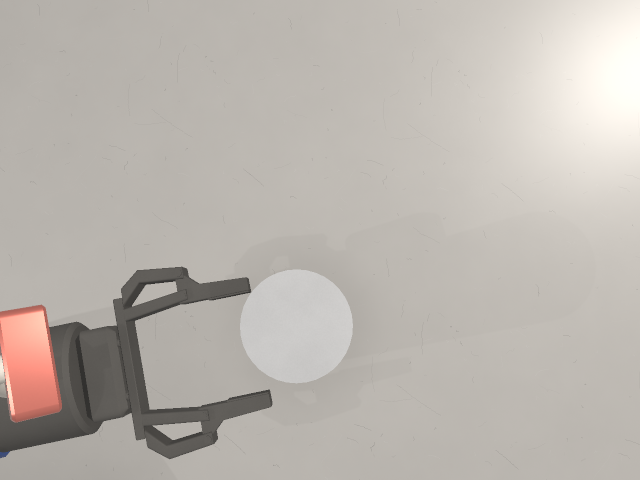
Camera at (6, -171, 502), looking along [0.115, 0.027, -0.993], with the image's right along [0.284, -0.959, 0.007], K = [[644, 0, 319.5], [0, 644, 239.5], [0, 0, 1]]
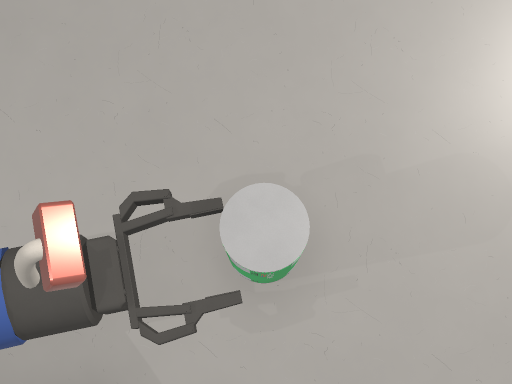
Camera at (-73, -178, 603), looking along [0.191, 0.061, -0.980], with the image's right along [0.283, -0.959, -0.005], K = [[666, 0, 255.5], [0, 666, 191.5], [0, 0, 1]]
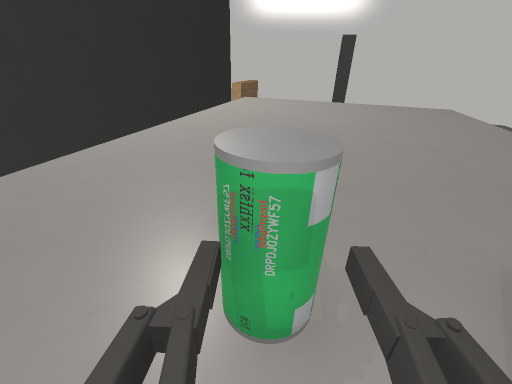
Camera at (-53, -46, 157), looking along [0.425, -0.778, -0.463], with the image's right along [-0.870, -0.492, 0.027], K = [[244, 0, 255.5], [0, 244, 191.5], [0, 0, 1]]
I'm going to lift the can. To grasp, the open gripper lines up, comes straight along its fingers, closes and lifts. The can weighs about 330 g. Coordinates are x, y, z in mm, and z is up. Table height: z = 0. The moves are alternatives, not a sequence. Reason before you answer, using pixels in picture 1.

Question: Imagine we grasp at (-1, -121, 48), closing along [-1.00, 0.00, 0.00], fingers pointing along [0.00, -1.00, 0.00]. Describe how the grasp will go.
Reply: Open fingertips: (231, 351) and (259, 260)
Their height above the table: 48 mm
Way in: clear.
Between the pads: nothing. They close 7 mm short of it.
Answer: The fingers miss it, and close on air.

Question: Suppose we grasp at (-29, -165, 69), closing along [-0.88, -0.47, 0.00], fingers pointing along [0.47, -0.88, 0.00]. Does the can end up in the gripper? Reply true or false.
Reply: Open fingertips: (282, 316) and (302, 415)
Their height above the table: 69 mm
Way in: a finger hits the can at (248, 322).
Answer: false
